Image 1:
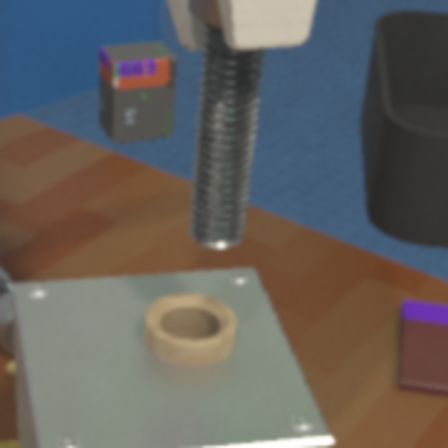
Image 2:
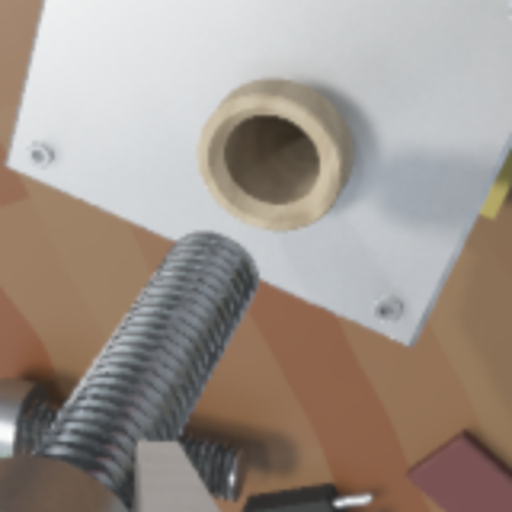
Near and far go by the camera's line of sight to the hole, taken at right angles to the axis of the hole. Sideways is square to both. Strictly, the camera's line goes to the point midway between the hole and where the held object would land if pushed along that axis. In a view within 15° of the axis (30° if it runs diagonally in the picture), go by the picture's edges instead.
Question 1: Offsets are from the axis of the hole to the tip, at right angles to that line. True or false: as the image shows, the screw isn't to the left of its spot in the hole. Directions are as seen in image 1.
True

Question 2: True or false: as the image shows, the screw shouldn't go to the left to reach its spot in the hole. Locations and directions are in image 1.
False

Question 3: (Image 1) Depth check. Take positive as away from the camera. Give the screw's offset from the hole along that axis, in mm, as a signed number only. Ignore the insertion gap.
+1.7

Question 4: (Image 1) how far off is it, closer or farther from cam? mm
farther, 1.7 mm

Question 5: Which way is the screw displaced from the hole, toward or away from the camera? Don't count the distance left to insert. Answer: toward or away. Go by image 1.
away
